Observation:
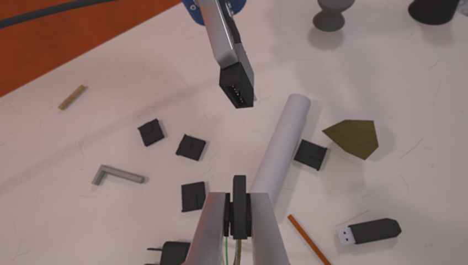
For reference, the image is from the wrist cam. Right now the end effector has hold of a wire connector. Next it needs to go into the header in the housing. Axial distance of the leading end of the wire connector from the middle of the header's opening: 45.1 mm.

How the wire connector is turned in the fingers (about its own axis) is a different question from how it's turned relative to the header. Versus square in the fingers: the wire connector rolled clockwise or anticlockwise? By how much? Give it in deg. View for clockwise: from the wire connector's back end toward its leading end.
2.8° clockwise
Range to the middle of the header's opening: 12.4 cm
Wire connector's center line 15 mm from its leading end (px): [238, 208]
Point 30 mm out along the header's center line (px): [235, 147]
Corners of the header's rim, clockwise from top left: [225, 86], [236, 85], [248, 105], [239, 106]
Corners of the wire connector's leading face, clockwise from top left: [234, 174], [246, 174], [242, 179], [232, 179]

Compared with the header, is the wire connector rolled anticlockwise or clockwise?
Clockwise

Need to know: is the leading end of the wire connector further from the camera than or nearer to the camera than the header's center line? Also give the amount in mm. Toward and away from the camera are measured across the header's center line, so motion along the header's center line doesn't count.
1.7 mm further
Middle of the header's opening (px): [237, 96]
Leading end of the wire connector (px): [238, 177]
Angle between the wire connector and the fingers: 55.4°

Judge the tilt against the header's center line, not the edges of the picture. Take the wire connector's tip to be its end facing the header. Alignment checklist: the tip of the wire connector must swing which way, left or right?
right
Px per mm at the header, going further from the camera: 0.8
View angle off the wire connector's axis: 85.0°
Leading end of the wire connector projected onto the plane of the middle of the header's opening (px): [241, 98]
